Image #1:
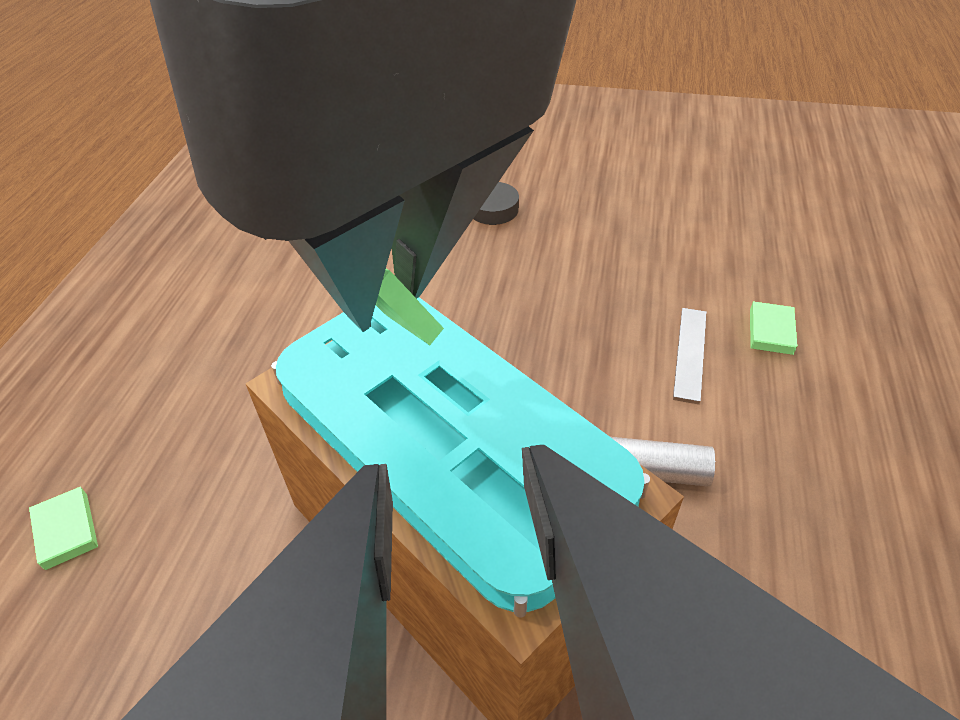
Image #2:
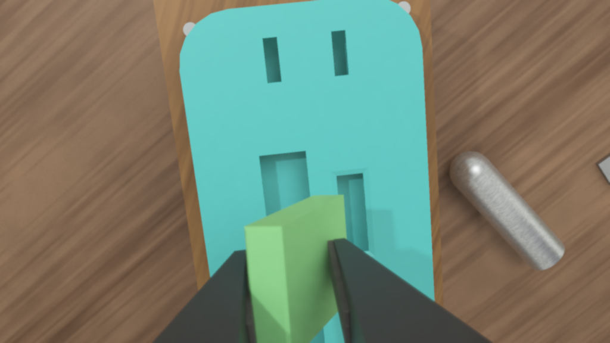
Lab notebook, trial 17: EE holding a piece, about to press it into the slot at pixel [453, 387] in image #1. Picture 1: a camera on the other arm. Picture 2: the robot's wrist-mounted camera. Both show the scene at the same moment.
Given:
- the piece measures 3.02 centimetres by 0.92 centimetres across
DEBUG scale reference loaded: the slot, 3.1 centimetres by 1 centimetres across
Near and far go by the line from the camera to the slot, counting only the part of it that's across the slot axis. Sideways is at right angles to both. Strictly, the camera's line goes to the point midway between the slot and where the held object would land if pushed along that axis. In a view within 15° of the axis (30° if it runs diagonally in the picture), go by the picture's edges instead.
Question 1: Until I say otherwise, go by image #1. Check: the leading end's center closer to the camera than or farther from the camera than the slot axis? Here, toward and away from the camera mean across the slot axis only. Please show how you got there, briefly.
Image #1: leading end at (415, 322), slot at (453, 387)
Image #2: leading end at (333, 245), slot at (353, 214)
Let g be the gap along the axis, d the offset away from image #1's camera, and s the offset to the right in image #1
s ≈ -13.9 mm
In image #1 it looks 27.9 mm out along the axis: 0.65 g + 0.76 d + 0.02 s = 27.9
In image #2 it looks 5.4 mm out along the axis: 0.34 g - 0.5 d + 0.8 s = 5.4
Solving: g = 45.7 mm, d = -2.0 mm
=> Closer
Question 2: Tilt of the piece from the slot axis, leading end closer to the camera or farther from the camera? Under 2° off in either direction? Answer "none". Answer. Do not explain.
Farther
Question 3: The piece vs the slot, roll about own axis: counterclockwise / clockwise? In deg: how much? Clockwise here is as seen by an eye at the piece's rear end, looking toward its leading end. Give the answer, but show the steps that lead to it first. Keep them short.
Across its leading end, its midline runs from (409, 329) to (421, 315)
Matched to the slot, that would run from (409, 329) to (421, 315)
So it's rolled about 0°
=> 0°
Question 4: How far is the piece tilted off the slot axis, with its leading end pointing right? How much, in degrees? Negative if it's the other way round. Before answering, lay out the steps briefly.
Leading end at (415, 322)
20 mm back along its center line: (390, 297)
If it were straight, that would be at (410, 286)
The difference has a component of 21.4 px left
At about 2.54 px/mm, that's 21.4 / 2.54 = 8.4 mm
Its rear end leans asin(8.4 / 20) = 25° that way, so its leading end points right
=> 25
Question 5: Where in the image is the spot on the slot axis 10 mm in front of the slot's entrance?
(452, 372)
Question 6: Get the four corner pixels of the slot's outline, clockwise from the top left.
(423, 375), (439, 364), (484, 399), (468, 411)
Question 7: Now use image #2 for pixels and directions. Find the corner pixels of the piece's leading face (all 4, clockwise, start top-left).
(317, 197), (342, 197), (348, 293), (324, 292)
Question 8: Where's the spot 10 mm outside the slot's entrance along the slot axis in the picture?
(357, 223)
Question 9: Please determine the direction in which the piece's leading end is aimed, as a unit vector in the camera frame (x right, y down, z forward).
[0.38, -0.12, 0.92]
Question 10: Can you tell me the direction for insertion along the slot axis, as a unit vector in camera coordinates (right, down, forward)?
[-0.07, -0.23, 0.97]
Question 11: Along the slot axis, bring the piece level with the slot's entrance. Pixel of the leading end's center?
(318, 201)
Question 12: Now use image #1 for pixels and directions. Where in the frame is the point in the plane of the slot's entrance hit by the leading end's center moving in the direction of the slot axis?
(423, 393)
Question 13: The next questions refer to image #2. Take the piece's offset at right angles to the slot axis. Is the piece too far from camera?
No
